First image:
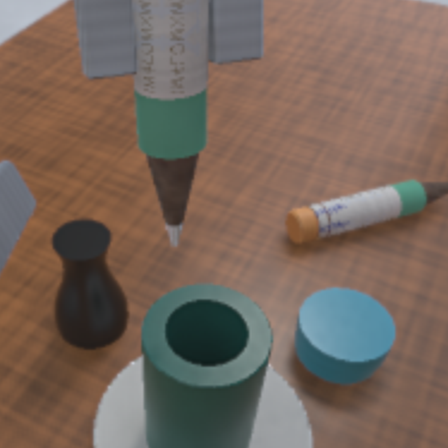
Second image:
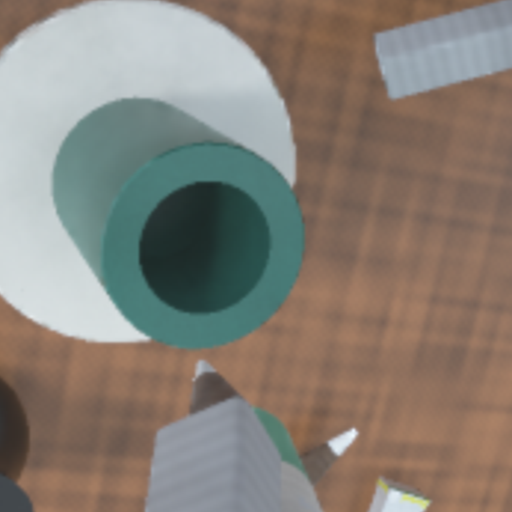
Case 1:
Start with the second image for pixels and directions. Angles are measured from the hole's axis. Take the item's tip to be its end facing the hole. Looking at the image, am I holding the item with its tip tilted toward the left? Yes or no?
No
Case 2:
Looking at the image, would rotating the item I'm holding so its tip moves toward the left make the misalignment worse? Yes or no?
No
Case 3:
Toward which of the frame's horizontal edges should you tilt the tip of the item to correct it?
Toward the bottom edge
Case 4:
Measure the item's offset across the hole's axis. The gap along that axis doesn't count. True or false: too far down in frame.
True
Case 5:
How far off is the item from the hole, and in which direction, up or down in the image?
10.5 mm down
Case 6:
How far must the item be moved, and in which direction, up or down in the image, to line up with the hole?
10.5 mm up
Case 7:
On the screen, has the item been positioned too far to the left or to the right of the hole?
It has been positioned too far to the left.
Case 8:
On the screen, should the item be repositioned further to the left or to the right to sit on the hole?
It should be repositioned further to the right.
